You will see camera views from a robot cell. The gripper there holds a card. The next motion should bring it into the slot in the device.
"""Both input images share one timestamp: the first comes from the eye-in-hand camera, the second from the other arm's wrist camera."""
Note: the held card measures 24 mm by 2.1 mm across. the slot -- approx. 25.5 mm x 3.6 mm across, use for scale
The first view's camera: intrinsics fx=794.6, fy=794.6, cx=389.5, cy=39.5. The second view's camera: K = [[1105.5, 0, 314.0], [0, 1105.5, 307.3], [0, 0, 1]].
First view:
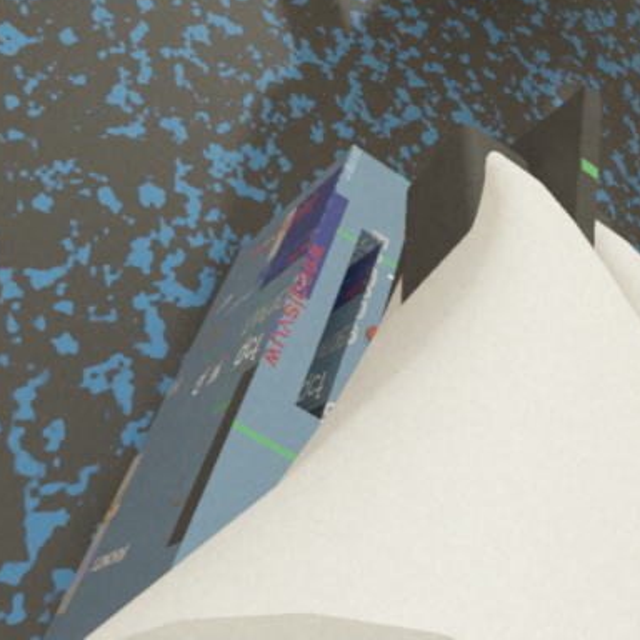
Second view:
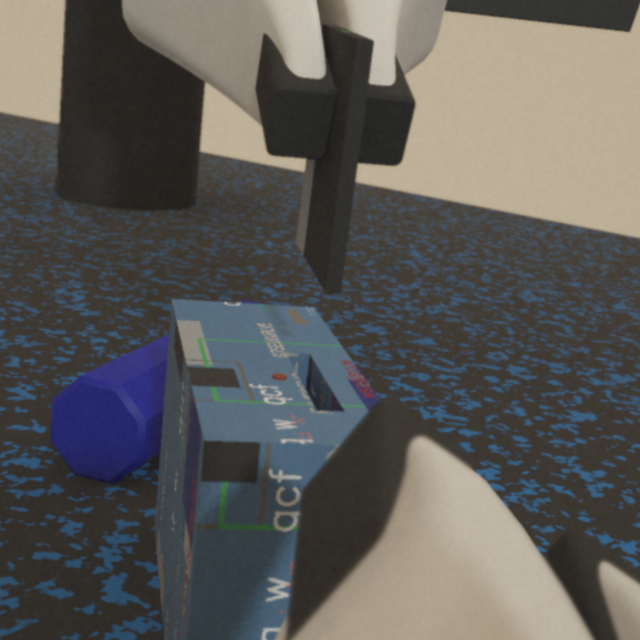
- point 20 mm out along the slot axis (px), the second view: [328, 235]
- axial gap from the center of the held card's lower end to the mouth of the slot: 14.4 mm
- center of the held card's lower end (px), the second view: [316, 267]
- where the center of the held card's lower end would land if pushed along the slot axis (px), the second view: [306, 367]
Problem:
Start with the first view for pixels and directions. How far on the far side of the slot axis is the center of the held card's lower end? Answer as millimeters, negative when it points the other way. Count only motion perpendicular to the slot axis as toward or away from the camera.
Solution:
-4.9
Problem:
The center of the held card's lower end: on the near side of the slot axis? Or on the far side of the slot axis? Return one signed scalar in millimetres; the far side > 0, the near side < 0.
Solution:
-4.9
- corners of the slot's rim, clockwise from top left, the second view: [285, 352], [309, 353], [344, 411], [316, 410]
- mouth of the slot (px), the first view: [343, 315]
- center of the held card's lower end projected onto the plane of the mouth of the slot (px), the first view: [327, 357]
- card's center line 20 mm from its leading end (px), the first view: [502, 239]
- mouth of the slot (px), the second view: [312, 379]
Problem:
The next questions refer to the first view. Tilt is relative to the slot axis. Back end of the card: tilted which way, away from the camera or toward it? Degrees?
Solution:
Away from the camera, 3.3°
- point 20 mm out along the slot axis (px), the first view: [430, 258]
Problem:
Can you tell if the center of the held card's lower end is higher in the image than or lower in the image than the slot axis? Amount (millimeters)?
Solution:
3.2 mm lower
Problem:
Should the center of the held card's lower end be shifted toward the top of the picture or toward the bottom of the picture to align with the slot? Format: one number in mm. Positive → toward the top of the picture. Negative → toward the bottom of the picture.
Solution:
+3.2
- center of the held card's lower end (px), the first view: [389, 320]
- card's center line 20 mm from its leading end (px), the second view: [334, 123]
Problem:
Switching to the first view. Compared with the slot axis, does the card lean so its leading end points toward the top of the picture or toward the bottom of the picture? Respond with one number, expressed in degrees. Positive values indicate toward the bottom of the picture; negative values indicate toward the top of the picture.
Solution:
+2.6
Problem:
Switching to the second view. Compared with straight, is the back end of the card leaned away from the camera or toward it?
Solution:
Toward the camera
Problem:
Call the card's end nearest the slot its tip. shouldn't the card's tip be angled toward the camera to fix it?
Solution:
yes
